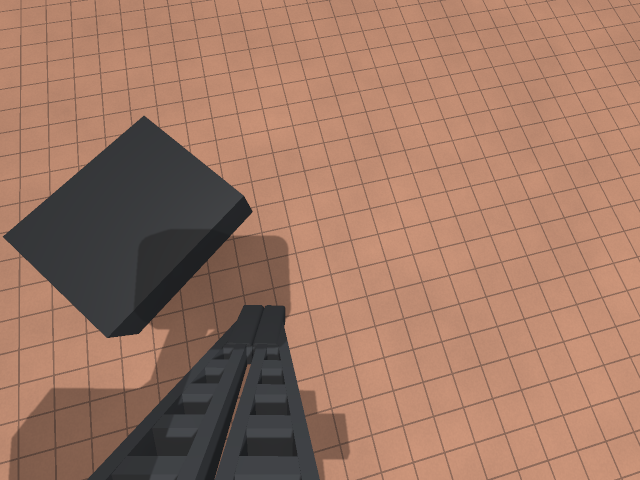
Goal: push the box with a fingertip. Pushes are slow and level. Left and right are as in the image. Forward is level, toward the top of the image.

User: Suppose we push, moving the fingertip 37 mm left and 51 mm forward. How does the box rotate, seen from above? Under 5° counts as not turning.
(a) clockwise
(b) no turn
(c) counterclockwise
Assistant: c
